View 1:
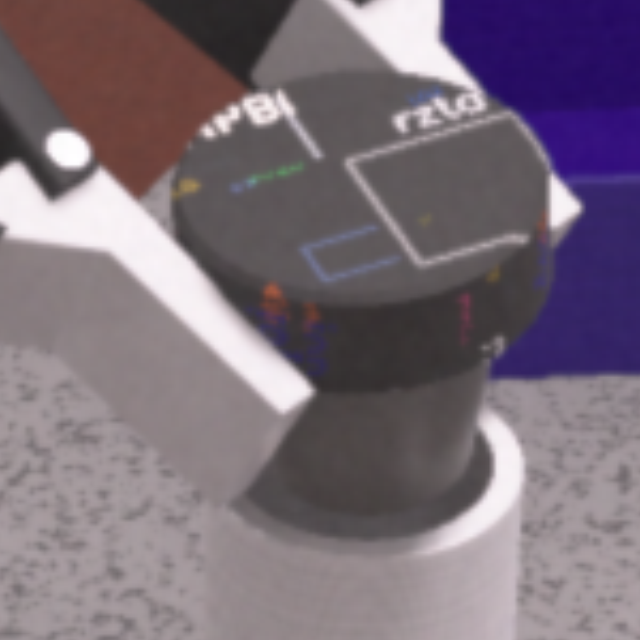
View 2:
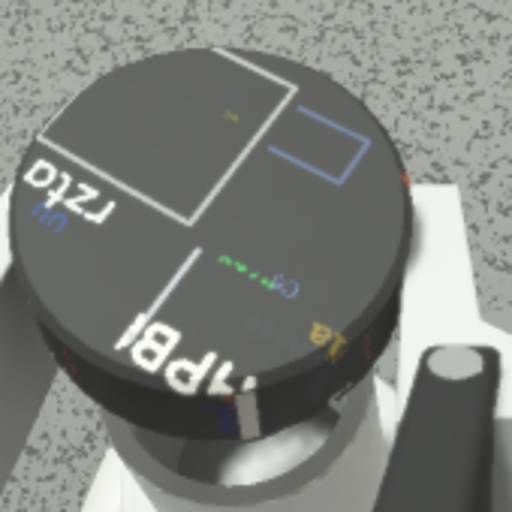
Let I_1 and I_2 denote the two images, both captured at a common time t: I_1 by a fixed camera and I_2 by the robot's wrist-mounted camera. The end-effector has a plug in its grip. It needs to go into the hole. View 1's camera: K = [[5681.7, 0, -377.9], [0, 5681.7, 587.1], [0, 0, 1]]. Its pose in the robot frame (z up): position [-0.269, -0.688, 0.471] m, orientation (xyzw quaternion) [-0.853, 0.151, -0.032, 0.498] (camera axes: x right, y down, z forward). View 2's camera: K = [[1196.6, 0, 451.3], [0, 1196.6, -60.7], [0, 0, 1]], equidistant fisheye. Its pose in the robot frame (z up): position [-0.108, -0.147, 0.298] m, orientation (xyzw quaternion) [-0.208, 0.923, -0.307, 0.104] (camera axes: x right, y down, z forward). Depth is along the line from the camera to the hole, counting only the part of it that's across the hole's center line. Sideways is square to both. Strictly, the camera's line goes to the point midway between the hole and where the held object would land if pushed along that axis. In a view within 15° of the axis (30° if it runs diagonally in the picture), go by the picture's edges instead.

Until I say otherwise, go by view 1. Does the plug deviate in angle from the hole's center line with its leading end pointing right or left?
Right

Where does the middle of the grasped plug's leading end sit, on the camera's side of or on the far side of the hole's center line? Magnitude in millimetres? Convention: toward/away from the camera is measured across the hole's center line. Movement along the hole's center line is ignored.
Camera's side, 0.7 mm

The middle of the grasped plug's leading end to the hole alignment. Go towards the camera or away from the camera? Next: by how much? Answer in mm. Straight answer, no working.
Away, 0.7 mm

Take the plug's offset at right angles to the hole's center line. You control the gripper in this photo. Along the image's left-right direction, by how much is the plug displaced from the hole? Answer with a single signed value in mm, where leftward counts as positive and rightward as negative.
-0.8 mm

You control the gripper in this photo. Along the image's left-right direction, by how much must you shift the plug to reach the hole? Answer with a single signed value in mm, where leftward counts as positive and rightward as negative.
+0.8 mm

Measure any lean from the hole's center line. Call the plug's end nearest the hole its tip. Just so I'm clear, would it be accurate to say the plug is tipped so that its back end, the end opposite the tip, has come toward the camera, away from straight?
Yes

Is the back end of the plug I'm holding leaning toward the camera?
Yes.
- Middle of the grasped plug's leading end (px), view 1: [370, 449]
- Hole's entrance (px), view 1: [363, 460]
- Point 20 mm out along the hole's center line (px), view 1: [368, 315]
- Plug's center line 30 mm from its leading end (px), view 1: [362, 240]
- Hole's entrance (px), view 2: [232, 376]
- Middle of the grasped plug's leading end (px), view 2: [231, 362]
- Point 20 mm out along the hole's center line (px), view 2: [205, 304]
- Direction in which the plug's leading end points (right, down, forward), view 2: [-0.09, 0.70, 0.70]
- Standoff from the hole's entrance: 2.1 mm
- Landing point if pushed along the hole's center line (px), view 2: [233, 369]
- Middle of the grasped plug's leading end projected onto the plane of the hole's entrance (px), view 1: [369, 464]
